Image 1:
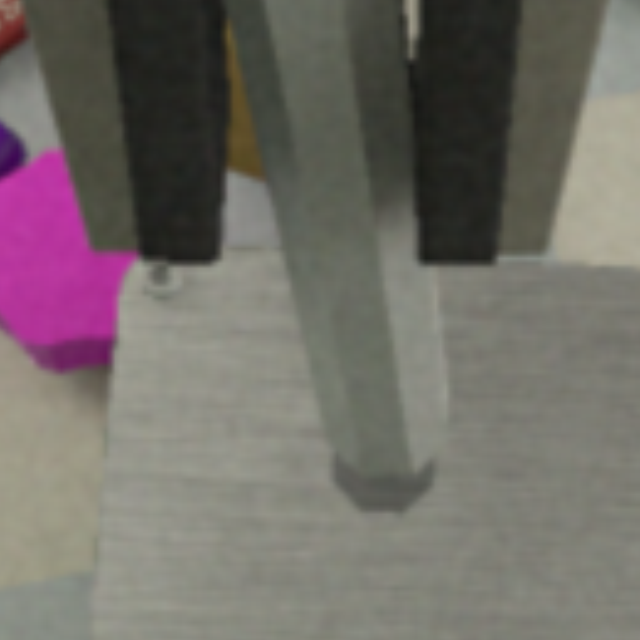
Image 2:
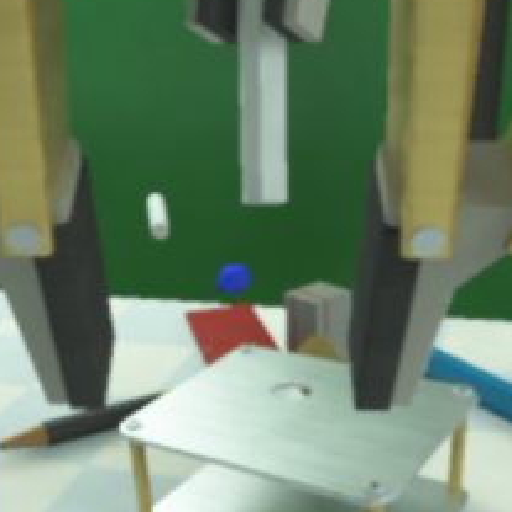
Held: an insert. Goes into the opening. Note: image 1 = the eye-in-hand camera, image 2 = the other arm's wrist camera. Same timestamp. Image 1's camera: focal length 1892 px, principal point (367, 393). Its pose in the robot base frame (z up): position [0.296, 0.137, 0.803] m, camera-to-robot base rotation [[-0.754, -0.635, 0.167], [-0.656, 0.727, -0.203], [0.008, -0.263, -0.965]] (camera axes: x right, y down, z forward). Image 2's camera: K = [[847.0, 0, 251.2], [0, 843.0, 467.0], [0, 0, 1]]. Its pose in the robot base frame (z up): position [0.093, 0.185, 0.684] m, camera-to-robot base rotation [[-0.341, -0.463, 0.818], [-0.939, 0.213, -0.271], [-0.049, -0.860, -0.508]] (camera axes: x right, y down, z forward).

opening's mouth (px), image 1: (384, 462)
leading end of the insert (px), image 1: (388, 422)
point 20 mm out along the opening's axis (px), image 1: (387, 424)
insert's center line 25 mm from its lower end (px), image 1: (365, 284)
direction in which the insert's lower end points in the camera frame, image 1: [0.09, 0.48, 0.87]
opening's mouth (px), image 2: (290, 391)
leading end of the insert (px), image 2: (264, 202)
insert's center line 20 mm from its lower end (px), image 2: (263, 127)
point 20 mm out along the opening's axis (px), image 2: (288, 335)
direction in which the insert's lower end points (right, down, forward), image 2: [0.02, 0.96, 0.27]
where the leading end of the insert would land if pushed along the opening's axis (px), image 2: (272, 404)
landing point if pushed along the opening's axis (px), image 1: (379, 546)
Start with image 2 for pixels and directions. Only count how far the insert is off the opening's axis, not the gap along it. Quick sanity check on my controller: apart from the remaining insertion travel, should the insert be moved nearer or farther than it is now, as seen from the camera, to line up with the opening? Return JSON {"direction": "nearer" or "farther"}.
{"direction": "farther"}
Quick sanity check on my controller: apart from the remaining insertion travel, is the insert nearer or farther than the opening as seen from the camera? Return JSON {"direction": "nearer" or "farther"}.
{"direction": "nearer"}
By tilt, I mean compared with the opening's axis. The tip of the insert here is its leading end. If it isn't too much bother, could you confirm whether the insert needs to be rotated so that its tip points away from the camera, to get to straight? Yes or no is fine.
Yes
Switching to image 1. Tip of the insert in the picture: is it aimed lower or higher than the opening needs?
lower
